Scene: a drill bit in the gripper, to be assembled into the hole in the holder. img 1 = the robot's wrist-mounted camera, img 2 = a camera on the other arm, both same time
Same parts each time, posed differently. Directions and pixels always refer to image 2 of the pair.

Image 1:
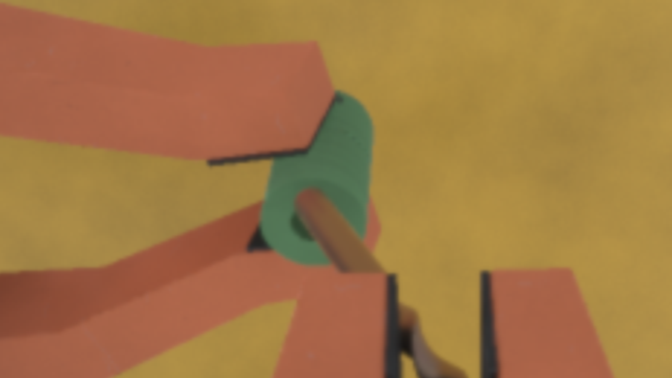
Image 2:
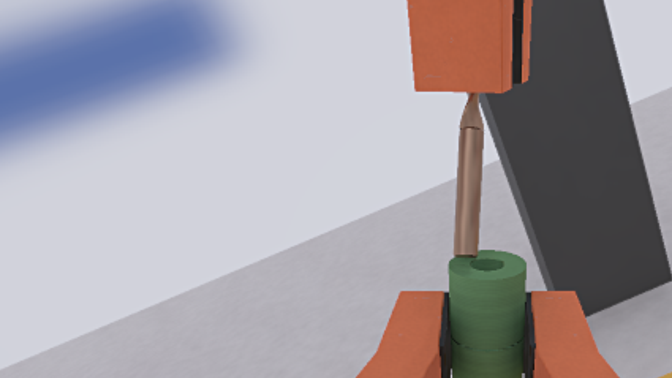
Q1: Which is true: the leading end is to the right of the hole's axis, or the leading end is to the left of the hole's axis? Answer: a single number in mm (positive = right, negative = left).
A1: -4
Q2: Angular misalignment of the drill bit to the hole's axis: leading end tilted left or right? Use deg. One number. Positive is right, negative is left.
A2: -3
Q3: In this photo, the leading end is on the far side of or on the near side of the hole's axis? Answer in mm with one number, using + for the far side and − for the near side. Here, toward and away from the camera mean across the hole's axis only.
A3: 1

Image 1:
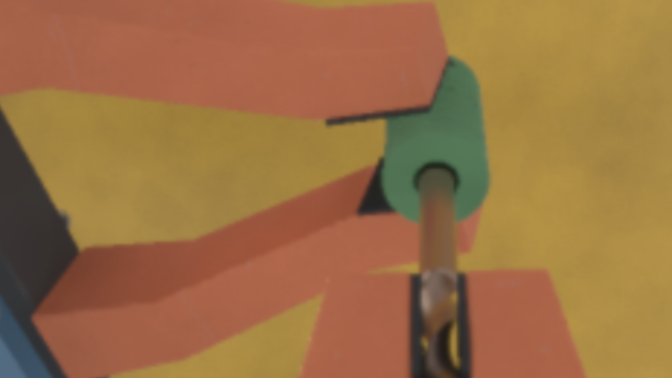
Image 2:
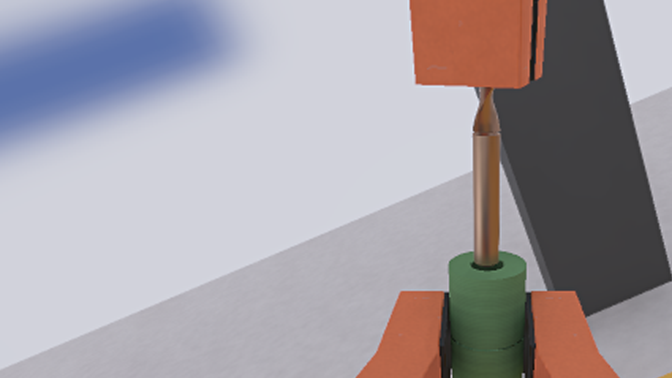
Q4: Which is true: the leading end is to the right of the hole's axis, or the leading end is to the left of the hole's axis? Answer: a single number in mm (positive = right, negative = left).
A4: 0
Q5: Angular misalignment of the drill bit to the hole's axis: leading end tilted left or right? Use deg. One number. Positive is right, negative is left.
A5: 0
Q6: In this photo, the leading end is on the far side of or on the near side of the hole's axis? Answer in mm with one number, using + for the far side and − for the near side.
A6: 0

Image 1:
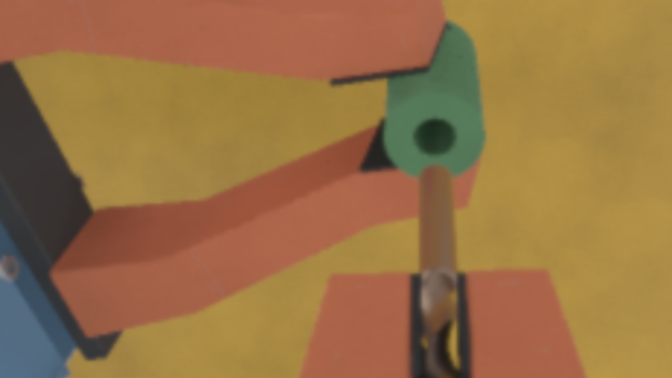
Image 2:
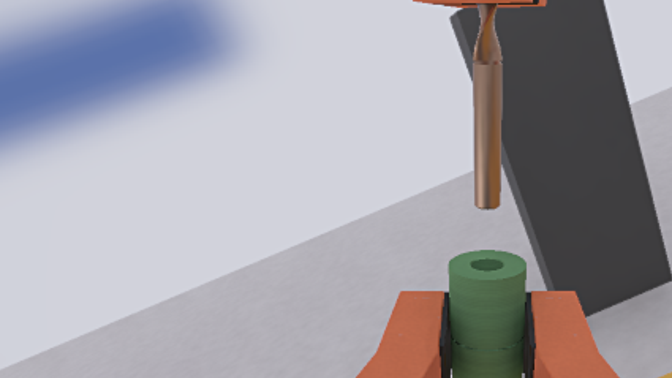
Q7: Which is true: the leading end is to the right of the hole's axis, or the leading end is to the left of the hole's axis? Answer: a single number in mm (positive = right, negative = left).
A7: 0
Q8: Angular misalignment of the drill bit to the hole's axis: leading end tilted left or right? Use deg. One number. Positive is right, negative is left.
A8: 0
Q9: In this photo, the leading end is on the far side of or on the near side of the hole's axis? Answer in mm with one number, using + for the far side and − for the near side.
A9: 0

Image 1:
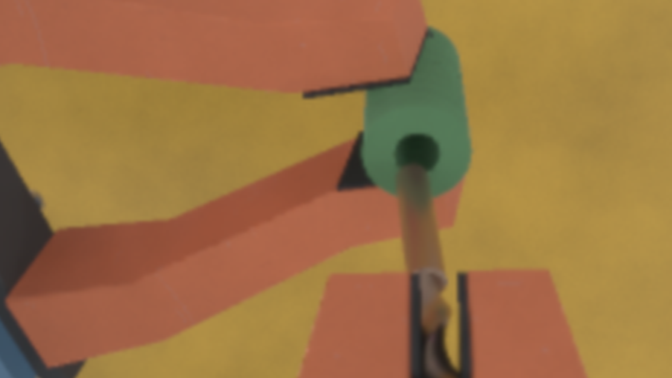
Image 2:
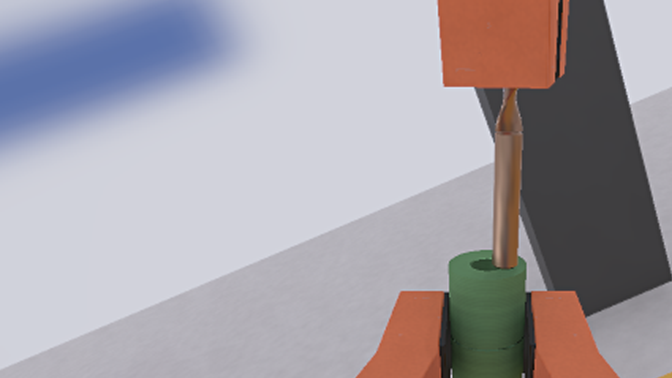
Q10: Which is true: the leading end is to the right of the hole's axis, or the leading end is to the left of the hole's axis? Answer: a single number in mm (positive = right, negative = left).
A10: 3
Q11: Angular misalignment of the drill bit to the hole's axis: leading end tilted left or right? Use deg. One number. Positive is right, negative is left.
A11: -1
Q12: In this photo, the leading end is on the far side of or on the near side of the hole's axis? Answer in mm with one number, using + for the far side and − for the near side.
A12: -2

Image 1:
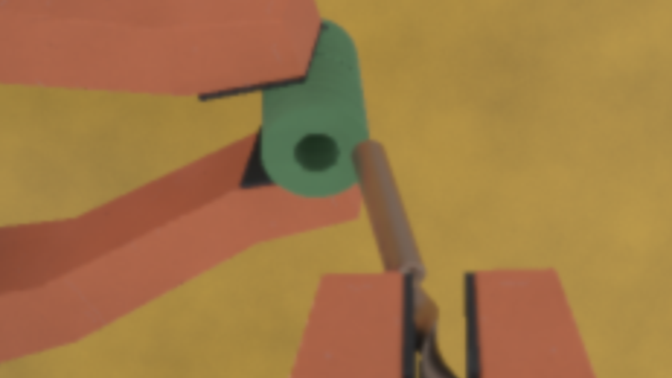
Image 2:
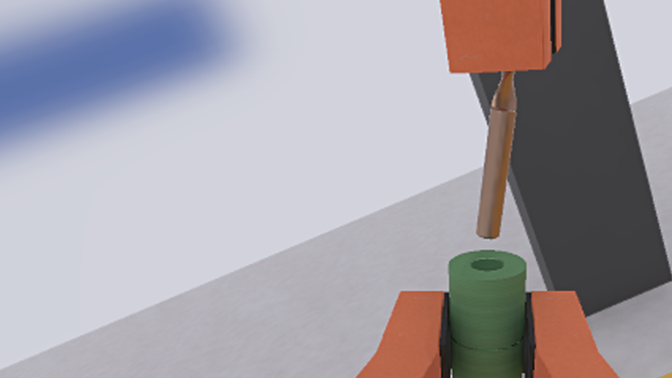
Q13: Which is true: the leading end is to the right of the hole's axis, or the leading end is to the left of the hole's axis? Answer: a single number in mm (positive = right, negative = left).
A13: 0
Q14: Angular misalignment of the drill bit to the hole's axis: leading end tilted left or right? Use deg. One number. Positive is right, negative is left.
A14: -7
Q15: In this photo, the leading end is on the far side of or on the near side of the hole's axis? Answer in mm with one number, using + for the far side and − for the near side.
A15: 7

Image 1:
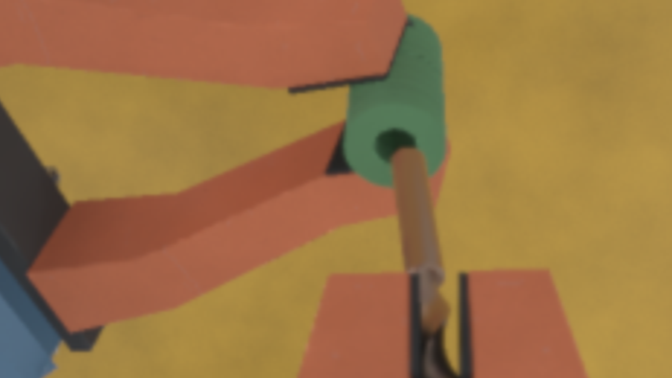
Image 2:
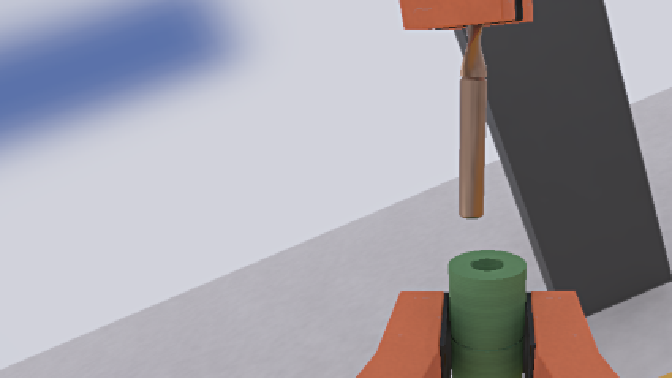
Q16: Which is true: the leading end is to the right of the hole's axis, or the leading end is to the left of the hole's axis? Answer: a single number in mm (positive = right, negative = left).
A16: -3
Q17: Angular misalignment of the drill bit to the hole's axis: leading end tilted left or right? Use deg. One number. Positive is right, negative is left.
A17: -2
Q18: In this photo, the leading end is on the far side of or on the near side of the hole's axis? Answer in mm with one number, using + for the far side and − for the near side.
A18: 3
